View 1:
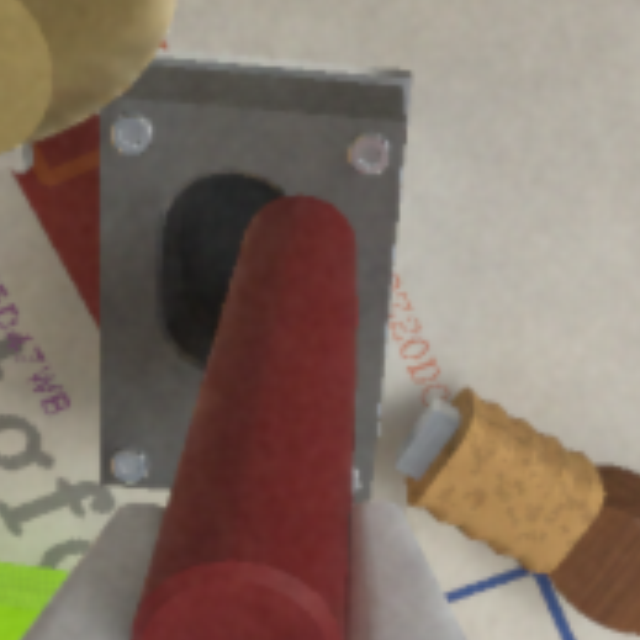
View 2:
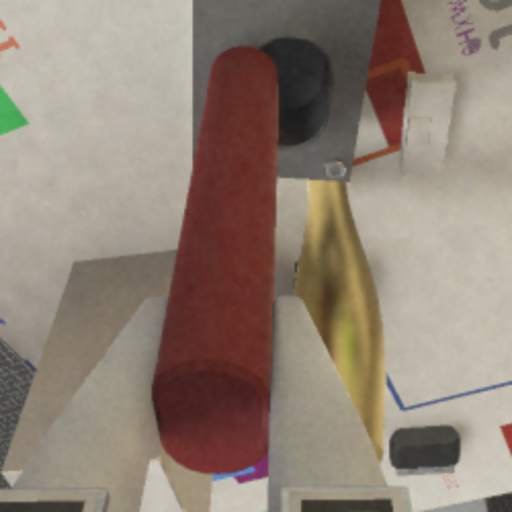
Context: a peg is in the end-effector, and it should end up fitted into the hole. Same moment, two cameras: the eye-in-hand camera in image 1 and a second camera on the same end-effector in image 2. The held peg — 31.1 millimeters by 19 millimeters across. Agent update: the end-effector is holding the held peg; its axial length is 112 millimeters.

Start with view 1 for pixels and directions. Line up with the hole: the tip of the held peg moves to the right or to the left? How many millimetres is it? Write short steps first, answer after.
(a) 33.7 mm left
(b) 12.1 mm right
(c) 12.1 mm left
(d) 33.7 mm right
Tip at [301, 281], hole at [229, 276]
Gap along the axis ≈ 0.2 mm
Pushed straight in, it lands at [302, 280]
Its miss has a component of 71.4 px to the right
Scale that way ≈ 5.91 px/mm
Offset = 71.4 / 5.91 = 12.1 mm
Answer: c
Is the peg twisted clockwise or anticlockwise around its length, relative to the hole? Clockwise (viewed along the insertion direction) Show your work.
Across its tip, its midline runs from [253, 281] to [350, 280]
Matched to the hole, that would run from [253, 277] to [350, 285]
So it's rolled about 5° anticlockwise
Answer: Anticlockwise
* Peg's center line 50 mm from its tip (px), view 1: [282, 411]
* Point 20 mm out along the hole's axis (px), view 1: [216, 320]
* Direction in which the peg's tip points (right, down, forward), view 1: [-0.01, -0.41, 0.91]
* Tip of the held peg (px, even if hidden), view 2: [245, 94]
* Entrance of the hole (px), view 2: [287, 96]
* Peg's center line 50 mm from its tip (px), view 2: [234, 199]
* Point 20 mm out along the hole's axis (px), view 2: [287, 133]
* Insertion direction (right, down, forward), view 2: [0.00, -0.63, 0.78]
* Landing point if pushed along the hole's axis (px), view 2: [245, 94]
